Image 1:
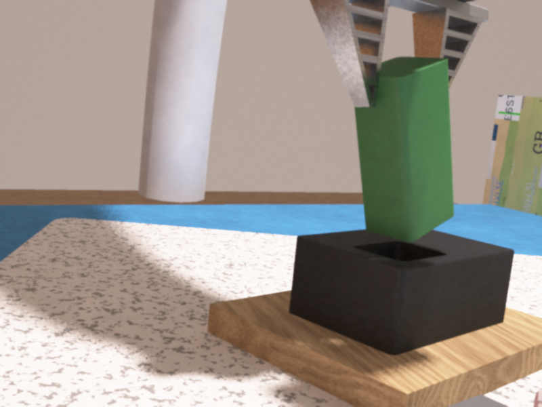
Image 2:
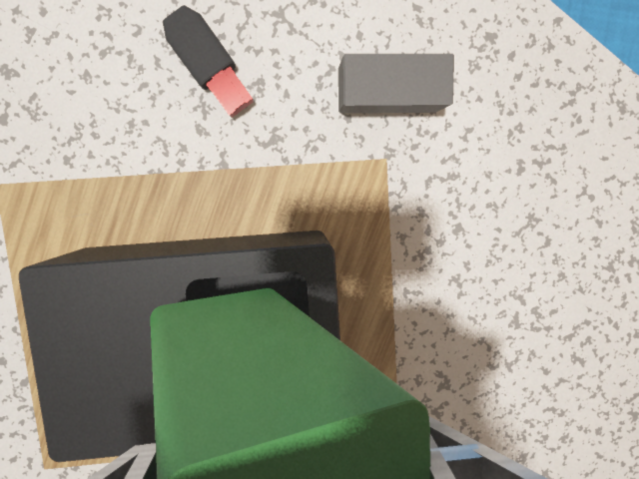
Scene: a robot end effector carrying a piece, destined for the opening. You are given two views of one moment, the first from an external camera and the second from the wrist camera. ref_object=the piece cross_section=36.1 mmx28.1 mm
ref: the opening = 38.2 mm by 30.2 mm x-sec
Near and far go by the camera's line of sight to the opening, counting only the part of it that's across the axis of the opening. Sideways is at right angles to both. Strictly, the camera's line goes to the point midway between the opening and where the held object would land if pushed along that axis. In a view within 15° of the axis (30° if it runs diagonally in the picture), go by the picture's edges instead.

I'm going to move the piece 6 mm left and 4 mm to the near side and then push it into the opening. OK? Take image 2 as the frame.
No. That move goes the wrong way. Swing the piece's back end 17° left and 8° to the far side, pivoting on its leading end. Shift the piece 6 mm right and 4 mm to the near side. Then guide it straight in.
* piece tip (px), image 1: (410, 222)
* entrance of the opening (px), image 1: (400, 250)
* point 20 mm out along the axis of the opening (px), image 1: (405, 208)
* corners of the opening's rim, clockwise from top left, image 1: (349, 246), (398, 240), (450, 254), (402, 262)
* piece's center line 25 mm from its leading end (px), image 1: (406, 172)
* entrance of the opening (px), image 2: (249, 321)
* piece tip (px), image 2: (221, 343)
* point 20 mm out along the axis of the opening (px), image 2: (242, 345)
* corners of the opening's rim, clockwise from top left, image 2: (183, 280), (306, 270), (312, 360), (194, 371)
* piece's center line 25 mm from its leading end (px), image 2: (238, 378)
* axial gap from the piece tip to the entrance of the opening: 13 mm
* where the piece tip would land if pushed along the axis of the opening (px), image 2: (227, 328)
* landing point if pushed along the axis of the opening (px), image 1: (406, 248)
